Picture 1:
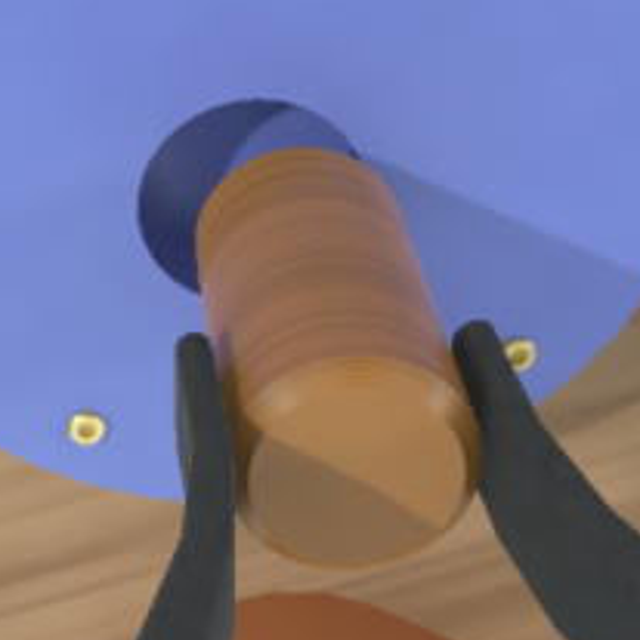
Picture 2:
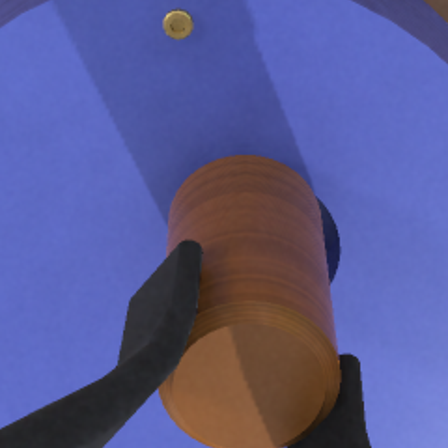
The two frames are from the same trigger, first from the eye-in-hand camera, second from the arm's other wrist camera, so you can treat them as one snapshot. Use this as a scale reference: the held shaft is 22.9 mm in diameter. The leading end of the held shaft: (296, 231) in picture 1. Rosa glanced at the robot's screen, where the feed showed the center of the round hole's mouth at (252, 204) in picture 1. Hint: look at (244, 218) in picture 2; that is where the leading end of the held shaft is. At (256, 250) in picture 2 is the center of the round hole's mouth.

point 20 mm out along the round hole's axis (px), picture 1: (279, 295)
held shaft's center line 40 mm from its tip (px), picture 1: (347, 439)
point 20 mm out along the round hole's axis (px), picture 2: (254, 314)
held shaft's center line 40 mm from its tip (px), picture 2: (248, 362)
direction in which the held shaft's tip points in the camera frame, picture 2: [-0.03, -0.52, 0.86]
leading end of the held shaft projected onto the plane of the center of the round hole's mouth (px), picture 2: (244, 216)
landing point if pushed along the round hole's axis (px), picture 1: (296, 229)

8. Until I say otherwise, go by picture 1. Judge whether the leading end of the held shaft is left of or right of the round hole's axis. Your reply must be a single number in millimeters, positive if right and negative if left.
+3.8

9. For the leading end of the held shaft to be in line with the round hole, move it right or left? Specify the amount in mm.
left, 3.8 mm

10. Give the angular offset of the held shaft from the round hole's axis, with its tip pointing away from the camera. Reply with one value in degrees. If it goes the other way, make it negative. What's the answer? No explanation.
+1

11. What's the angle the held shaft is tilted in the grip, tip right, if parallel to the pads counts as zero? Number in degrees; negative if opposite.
+3

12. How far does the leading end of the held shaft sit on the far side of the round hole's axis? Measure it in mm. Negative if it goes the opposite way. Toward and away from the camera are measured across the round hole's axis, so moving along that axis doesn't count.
+4.6
